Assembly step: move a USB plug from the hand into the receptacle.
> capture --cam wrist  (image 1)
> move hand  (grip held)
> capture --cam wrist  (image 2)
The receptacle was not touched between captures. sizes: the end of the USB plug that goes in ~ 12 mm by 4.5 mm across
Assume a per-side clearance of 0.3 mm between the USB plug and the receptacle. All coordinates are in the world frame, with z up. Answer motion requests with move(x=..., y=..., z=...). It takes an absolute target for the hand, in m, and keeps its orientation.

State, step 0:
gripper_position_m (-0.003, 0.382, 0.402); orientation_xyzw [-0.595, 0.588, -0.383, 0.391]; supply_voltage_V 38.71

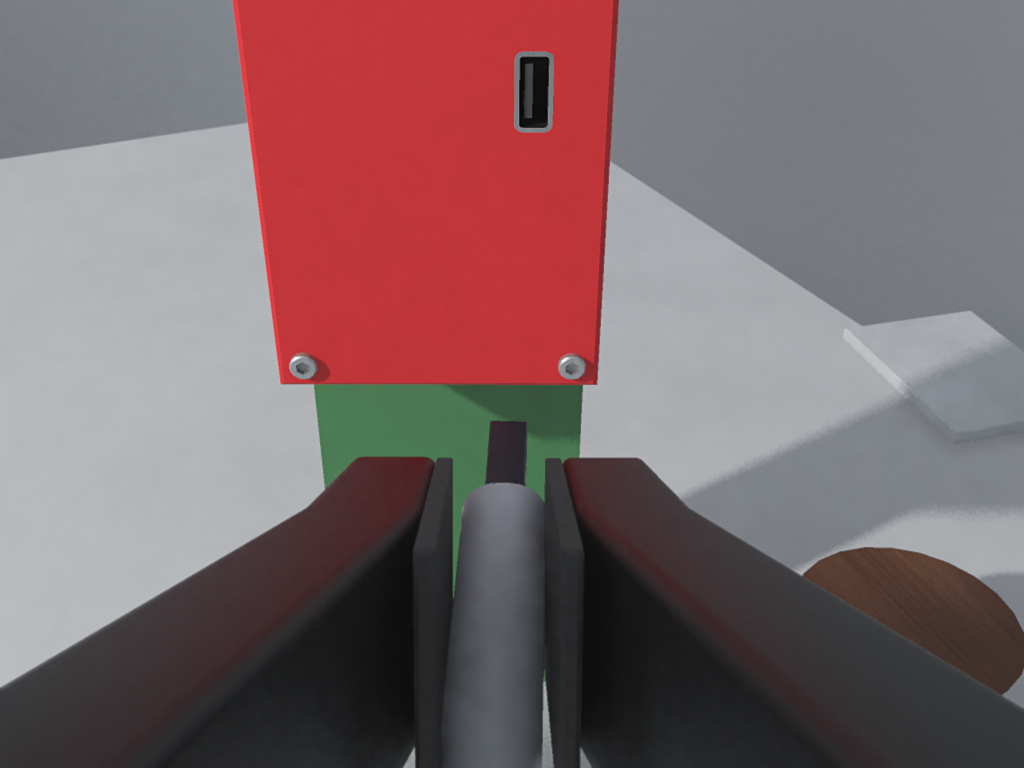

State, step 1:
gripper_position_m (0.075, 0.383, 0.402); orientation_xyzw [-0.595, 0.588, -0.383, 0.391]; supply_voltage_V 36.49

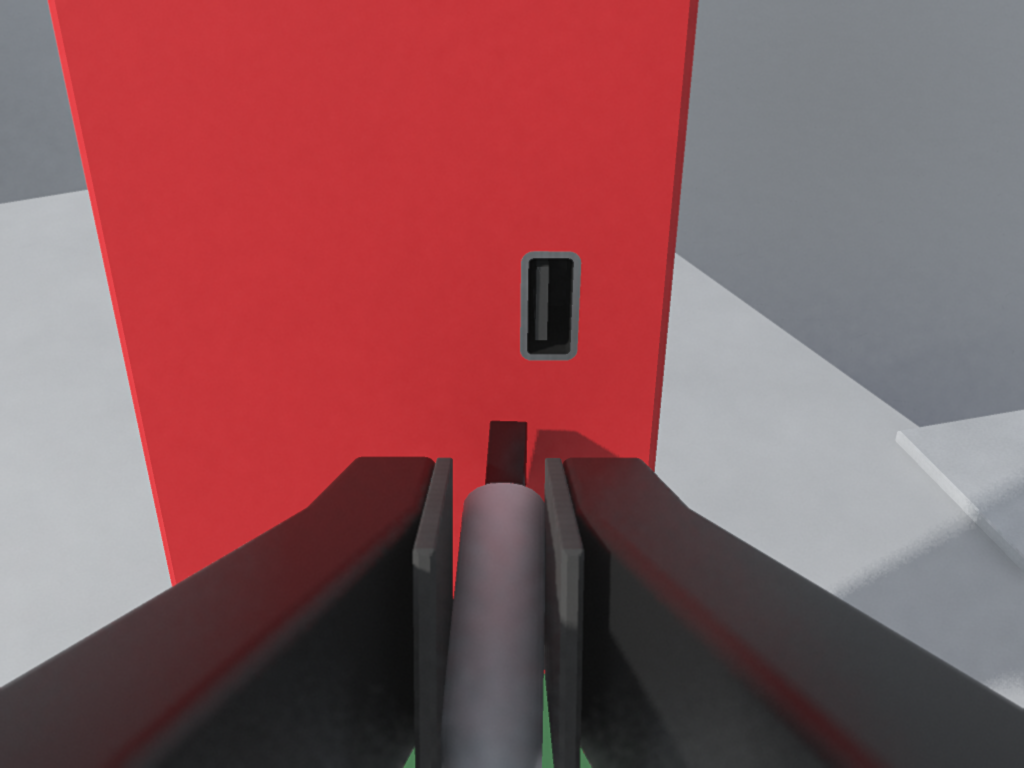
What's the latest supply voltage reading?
36.49 V
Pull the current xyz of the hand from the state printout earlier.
(0.075, 0.383, 0.402)
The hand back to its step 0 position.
move(x=-0.003, y=0.382, z=0.402)
